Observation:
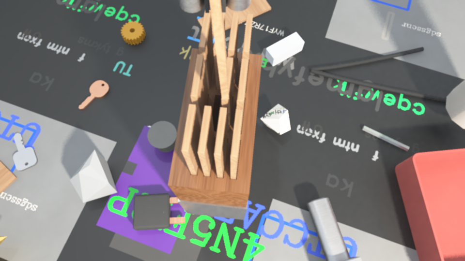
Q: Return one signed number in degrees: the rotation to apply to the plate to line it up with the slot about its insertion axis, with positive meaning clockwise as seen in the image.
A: 9
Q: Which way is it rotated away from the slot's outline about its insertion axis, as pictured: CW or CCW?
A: CCW
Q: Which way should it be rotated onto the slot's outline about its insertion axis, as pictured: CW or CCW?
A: CW
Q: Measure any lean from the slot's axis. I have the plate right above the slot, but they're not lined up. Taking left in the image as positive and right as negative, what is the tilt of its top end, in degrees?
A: 2°
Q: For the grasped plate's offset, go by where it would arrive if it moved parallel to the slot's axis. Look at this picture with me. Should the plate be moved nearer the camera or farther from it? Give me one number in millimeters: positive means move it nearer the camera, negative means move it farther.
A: -7.1 mm
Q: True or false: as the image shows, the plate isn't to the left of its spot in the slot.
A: True
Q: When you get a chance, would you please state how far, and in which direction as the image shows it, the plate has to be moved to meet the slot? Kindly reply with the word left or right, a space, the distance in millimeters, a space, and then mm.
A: left 7.6 mm
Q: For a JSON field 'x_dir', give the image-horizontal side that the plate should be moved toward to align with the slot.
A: left
